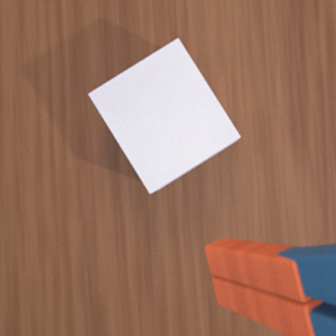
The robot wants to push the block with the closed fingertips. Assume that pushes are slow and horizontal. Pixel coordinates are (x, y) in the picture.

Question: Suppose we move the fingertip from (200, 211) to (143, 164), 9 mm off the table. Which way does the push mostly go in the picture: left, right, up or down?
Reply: left

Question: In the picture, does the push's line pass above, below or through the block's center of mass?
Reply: Below it

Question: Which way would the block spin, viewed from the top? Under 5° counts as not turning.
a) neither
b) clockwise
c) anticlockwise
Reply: b
